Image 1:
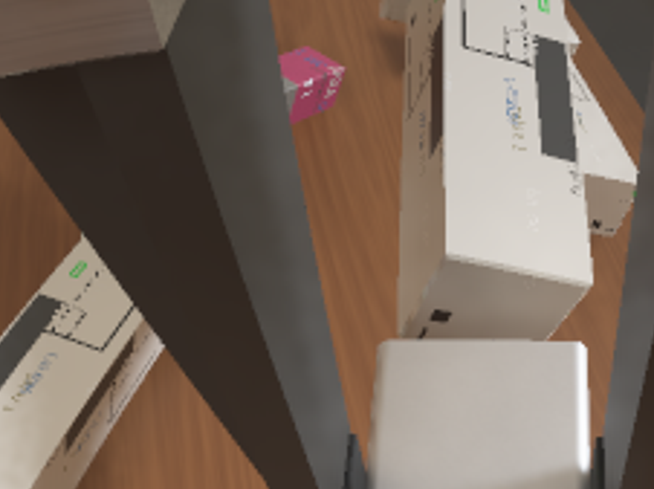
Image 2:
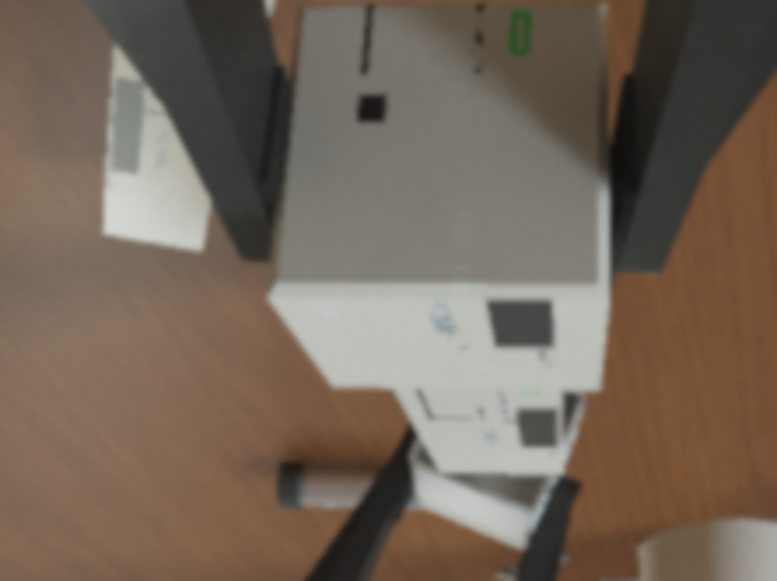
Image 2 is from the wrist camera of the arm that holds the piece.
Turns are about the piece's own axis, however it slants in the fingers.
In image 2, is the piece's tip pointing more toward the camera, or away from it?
Away
